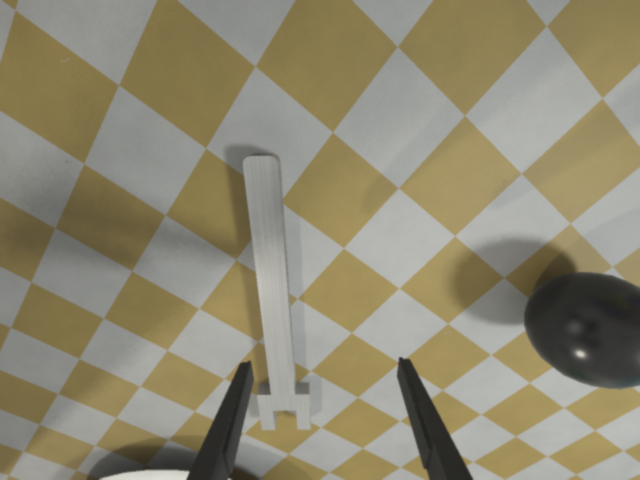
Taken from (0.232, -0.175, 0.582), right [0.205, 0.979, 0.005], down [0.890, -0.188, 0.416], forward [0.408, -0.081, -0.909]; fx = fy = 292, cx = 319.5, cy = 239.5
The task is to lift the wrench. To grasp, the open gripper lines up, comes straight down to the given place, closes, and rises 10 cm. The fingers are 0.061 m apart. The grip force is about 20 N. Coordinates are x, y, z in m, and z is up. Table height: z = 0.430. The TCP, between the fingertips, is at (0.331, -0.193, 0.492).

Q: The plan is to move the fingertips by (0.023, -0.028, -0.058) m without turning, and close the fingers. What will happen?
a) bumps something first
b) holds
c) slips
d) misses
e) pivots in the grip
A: b

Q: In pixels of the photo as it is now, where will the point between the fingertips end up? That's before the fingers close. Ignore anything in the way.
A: (288, 326)

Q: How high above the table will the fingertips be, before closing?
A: 0.004 m

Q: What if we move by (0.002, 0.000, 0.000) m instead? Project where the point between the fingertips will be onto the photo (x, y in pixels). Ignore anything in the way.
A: (325, 370)

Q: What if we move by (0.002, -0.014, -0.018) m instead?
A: (297, 344)

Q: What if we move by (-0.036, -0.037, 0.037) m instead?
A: (164, 406)

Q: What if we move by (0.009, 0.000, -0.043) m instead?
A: (326, 316)

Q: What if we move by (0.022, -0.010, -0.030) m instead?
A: (314, 354)

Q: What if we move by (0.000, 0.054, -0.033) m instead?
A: (426, 299)

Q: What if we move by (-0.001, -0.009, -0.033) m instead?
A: (306, 318)
